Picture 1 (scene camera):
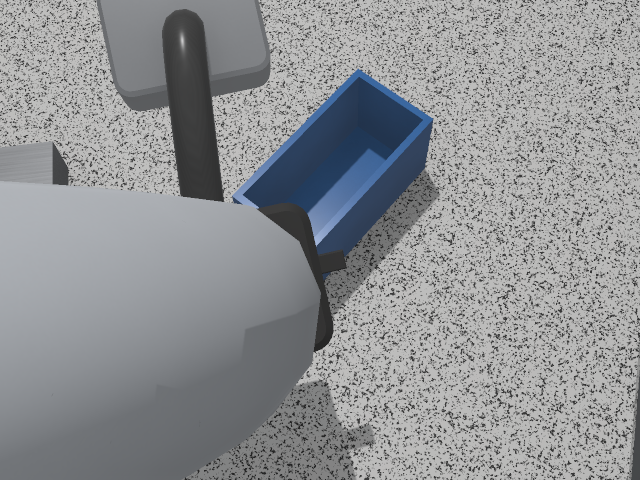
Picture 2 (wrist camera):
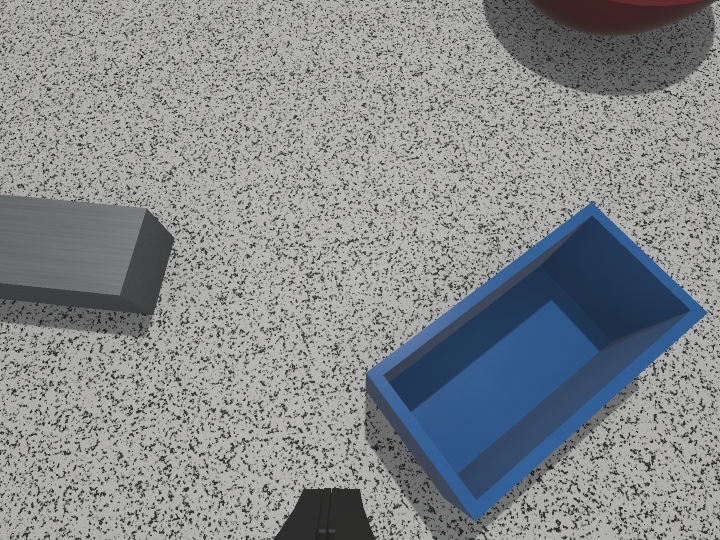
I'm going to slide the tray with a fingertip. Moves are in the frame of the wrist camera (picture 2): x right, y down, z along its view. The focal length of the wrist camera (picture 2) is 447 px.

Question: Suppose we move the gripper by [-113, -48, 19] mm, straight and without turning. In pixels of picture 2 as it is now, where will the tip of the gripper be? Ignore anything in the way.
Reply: [25, 343]

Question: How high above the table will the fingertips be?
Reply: 44 mm

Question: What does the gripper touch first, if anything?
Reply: Nothing
